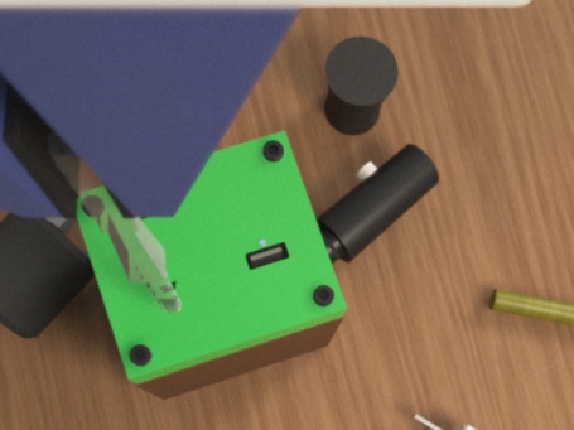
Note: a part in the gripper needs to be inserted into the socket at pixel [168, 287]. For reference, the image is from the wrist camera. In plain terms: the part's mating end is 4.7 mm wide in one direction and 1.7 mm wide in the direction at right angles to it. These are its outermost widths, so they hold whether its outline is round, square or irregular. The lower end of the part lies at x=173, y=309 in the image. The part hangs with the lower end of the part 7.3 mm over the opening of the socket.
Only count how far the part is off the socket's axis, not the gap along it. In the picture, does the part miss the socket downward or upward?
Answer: It misses downward in the picture.

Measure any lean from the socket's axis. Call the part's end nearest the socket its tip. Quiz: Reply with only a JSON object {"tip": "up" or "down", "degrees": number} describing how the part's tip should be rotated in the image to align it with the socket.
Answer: {"tip": "up", "degrees": 5.1}

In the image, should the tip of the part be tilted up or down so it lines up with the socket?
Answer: up
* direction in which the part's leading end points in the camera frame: [0.00, 0.20, 0.98]
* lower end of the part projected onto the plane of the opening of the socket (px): x=176, y=314
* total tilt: 5.6°
